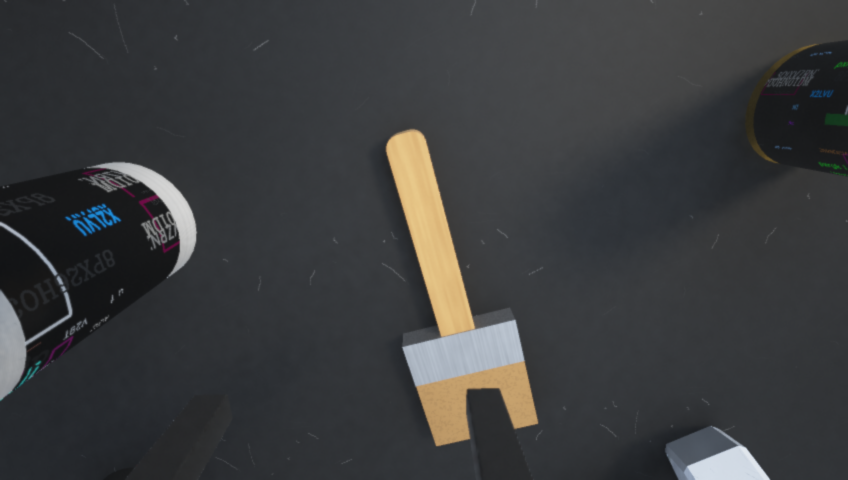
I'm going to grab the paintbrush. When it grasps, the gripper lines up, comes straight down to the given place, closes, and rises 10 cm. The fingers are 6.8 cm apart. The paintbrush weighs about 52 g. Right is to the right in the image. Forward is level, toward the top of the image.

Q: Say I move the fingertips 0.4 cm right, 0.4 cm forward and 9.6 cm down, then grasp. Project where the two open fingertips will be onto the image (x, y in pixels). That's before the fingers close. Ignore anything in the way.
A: (317, 265) and (452, 262)

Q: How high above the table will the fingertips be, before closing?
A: 0.5 cm

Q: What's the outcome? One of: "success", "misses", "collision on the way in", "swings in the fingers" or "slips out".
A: collision on the way in
